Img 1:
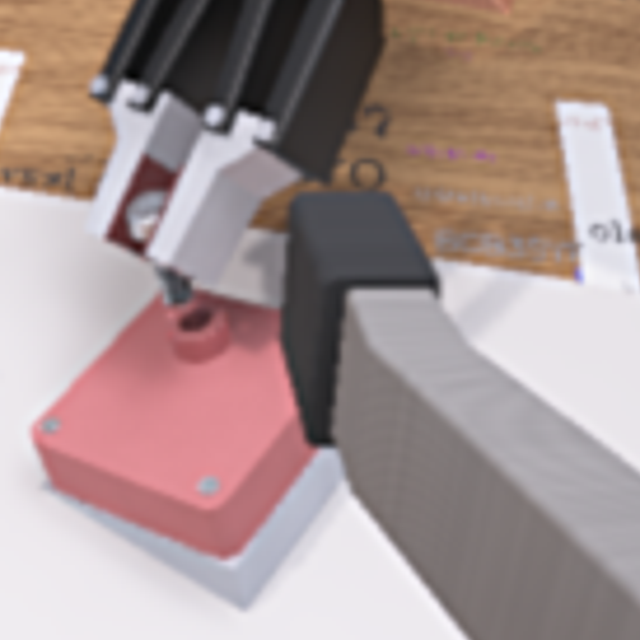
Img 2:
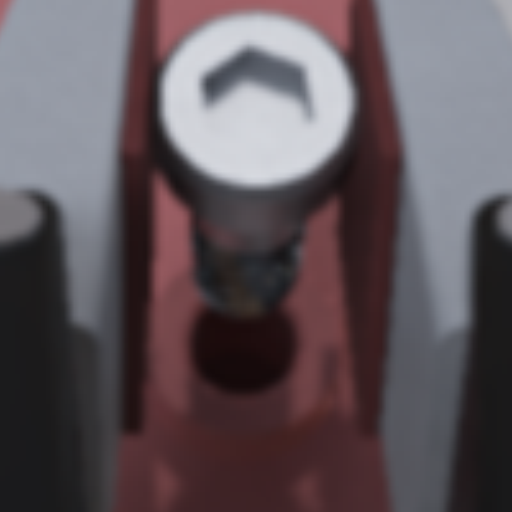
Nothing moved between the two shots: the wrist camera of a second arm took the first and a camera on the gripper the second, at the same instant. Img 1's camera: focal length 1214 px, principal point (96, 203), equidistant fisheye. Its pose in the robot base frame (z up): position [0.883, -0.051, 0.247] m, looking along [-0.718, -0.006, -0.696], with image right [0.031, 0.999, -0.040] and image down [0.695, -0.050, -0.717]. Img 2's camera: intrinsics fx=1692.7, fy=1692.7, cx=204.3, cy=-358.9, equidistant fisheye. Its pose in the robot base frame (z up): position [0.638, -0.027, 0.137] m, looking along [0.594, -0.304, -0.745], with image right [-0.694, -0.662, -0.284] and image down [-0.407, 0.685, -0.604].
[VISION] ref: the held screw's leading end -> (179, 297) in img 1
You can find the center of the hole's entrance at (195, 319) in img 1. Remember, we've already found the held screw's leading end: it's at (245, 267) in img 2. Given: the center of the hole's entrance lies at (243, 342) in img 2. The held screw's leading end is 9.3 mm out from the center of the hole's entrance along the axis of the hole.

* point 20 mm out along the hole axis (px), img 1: (176, 257)
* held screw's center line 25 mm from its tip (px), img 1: (155, 217)
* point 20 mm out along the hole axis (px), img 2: (251, 252)
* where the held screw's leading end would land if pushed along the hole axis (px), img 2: (242, 308)
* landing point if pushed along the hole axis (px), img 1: (187, 326)
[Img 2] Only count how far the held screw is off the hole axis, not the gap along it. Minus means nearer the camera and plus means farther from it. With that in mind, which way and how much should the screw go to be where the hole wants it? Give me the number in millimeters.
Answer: -3 mm
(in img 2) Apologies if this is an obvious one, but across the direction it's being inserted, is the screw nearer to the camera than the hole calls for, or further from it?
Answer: further
